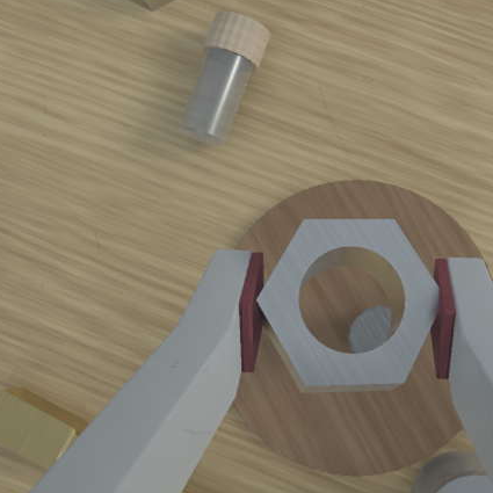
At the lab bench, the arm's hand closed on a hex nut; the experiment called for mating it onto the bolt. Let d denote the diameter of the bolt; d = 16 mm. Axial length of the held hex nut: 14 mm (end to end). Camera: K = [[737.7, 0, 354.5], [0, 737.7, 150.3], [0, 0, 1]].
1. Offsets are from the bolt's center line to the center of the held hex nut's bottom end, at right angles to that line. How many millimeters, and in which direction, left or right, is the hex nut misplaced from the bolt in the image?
8 mm, left
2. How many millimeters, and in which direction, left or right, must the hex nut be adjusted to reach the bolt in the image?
8 mm, right
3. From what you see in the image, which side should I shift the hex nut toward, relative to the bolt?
The right
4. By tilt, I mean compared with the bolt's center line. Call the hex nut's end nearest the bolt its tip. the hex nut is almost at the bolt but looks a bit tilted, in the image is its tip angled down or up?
its tip is angled down.
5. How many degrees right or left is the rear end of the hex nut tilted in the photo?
6.9° right.
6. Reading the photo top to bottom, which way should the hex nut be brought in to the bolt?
Toward the bottom
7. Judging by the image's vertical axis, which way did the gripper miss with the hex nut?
Up
